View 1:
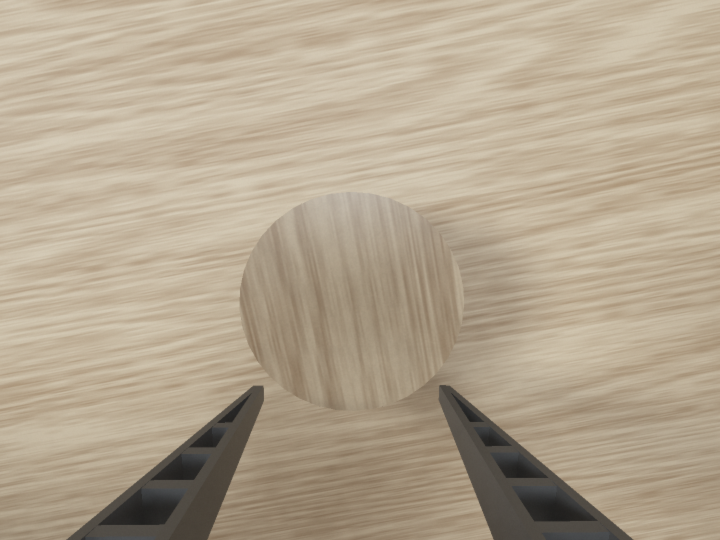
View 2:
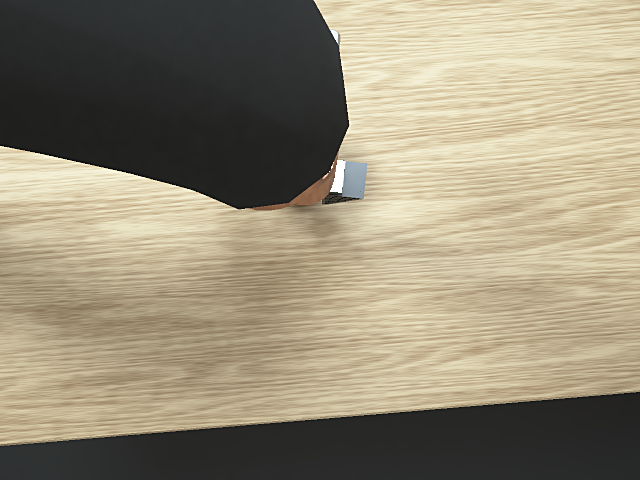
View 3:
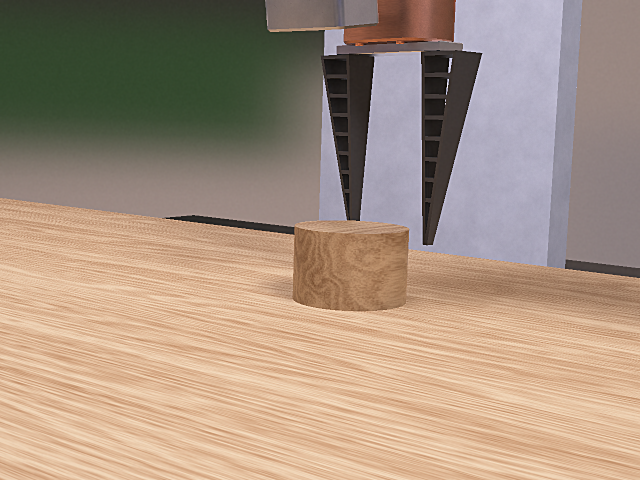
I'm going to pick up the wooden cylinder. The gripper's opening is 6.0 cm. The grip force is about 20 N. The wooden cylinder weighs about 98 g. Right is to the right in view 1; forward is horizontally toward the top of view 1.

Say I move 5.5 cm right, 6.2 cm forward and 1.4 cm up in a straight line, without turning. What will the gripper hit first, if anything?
The wooden cylinder
